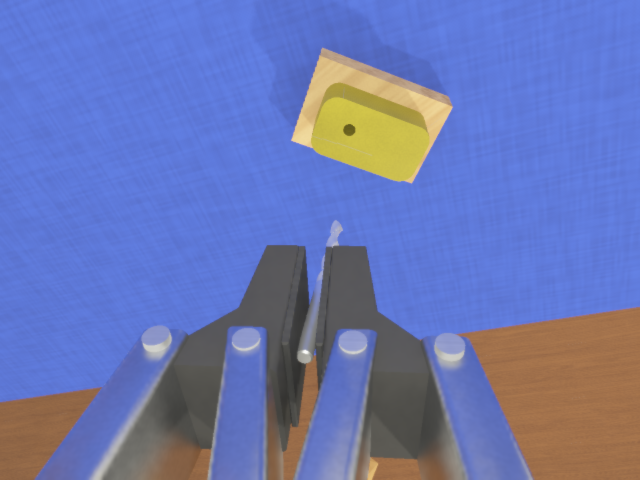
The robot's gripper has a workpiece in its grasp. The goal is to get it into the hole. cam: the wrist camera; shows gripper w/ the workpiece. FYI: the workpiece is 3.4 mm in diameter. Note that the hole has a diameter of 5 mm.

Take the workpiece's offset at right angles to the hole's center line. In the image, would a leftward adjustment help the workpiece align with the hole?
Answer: No

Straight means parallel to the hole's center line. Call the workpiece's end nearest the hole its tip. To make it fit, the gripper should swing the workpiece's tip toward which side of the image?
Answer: Left

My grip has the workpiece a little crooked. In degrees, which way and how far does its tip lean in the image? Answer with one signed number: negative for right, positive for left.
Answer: -5°

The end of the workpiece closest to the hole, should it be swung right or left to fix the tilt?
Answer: It should be swung left.

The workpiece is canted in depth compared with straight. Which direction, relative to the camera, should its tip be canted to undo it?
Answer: Toward the camera
